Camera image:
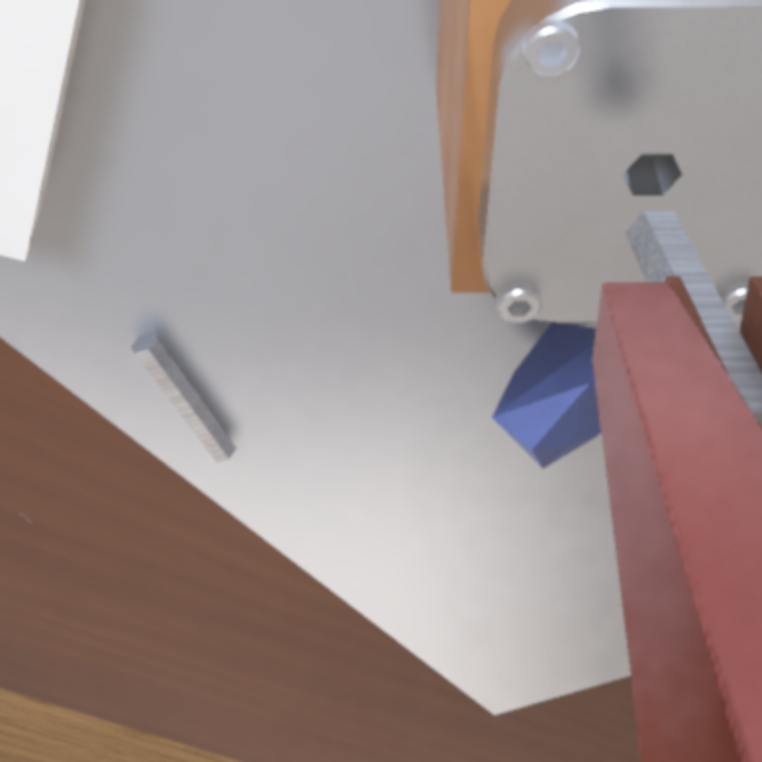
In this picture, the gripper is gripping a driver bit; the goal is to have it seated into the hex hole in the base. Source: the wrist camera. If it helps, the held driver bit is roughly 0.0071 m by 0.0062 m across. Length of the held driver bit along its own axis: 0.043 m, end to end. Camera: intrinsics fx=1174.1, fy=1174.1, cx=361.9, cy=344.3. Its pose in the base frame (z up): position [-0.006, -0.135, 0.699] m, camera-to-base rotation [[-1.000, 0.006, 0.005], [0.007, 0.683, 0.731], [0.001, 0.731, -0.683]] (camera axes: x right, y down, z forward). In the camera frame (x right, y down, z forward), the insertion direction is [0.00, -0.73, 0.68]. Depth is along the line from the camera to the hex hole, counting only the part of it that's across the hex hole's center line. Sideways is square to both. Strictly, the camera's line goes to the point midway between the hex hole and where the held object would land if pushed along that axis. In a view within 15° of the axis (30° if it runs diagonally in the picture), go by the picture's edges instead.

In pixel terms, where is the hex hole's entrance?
x=652, y=174
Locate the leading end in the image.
x=654, y=232
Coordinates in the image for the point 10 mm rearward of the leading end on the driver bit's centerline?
x=673, y=270
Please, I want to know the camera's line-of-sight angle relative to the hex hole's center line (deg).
41°
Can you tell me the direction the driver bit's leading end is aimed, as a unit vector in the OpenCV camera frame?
[0.00, -0.52, 0.86]
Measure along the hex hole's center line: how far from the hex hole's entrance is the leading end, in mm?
14 mm
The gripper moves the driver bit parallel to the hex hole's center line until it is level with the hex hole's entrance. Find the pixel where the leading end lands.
x=635, y=159
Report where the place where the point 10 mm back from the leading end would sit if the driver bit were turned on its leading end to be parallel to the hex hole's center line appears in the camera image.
x=669, y=290
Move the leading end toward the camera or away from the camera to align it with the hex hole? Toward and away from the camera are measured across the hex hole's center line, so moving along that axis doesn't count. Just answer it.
Away
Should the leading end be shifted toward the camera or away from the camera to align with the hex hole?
Away
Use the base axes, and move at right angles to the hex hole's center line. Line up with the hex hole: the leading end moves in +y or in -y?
+y
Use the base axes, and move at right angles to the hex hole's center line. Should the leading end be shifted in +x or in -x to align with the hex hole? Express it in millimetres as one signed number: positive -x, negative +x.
3
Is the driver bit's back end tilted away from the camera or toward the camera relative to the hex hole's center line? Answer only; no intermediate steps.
Toward
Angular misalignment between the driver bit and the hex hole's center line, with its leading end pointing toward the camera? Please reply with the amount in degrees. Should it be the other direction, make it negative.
-15
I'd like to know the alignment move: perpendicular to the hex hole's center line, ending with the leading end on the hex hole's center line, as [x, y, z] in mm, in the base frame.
[-2.6, 2.6, 0.0]
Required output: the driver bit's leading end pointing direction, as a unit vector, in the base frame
[0.00, 0.27, -0.96]
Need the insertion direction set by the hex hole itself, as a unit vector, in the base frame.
[0.00, 0.00, -1.00]
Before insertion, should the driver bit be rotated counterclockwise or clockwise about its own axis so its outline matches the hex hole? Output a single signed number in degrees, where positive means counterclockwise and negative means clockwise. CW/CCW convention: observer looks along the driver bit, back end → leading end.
0
